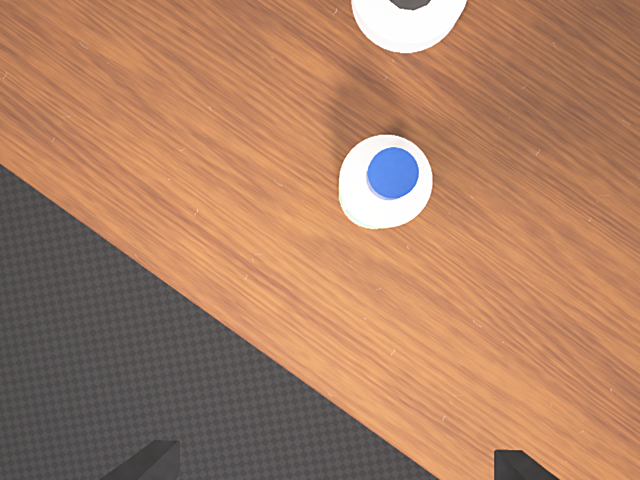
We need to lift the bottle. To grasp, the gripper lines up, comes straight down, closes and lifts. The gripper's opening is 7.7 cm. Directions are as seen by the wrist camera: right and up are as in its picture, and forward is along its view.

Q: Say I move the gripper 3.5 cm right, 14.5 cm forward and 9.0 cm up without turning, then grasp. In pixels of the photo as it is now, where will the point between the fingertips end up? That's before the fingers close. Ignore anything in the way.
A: (385, 179)

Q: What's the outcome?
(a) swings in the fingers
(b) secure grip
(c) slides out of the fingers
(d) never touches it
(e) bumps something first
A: b
